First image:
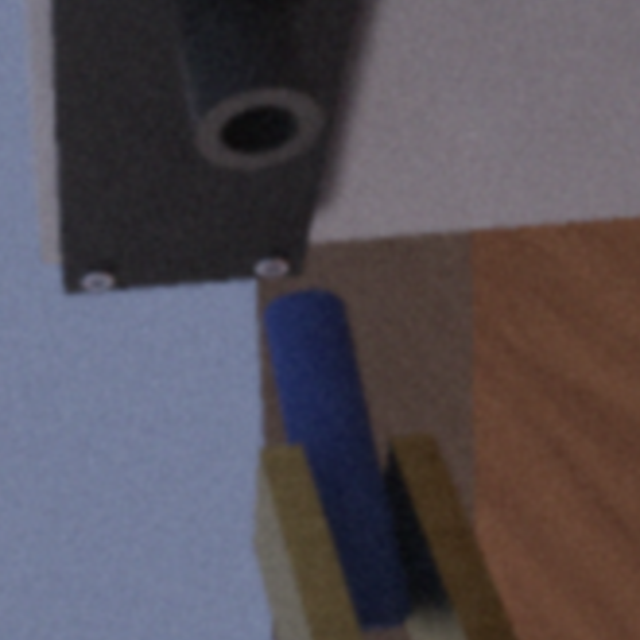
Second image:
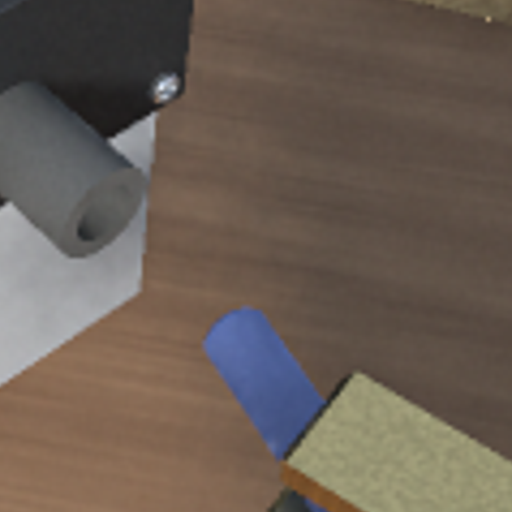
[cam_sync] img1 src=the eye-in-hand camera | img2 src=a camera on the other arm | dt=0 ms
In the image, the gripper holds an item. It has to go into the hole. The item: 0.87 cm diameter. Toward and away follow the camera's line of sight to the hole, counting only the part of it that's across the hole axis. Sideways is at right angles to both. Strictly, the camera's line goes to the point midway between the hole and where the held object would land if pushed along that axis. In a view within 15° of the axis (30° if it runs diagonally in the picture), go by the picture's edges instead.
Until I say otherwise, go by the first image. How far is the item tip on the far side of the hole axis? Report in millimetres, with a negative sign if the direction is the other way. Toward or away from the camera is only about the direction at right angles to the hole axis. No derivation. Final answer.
-0.1
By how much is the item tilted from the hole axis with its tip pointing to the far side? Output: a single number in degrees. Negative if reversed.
-13
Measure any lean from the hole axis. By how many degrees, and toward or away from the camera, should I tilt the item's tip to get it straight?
13 degrees, away from the camera.
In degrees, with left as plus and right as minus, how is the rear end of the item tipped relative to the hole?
+2°
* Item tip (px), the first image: [301, 300]
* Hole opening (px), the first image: [258, 130]
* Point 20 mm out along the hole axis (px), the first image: [292, 268]
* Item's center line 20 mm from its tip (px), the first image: [339, 482]
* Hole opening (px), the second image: [104, 213]
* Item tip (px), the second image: [229, 326]
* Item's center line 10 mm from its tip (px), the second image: [270, 385]
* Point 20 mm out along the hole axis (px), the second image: [206, 305]
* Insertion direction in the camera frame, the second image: [-0.63, -0.61, 0.47]
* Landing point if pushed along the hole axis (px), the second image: [104, 214]
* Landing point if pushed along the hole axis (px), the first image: [260, 129]
